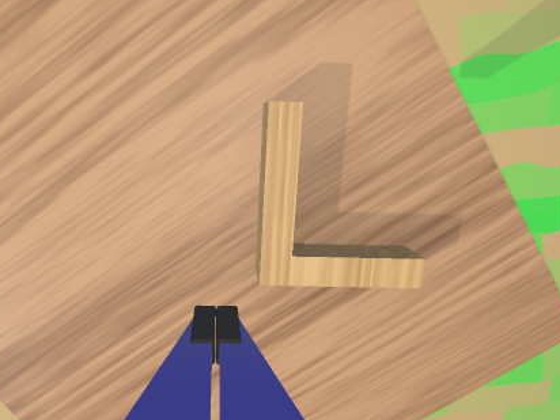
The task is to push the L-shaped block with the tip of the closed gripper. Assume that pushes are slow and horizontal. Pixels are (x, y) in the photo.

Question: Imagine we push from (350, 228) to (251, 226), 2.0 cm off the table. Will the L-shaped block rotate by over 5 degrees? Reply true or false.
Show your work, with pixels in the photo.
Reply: In the photo, it goes mostly left.
The center of mass is at (309, 225).
The push's line passes through the center of mass.
Pushing left, through the center of mass, slides it with almost no turn.
Answer: false
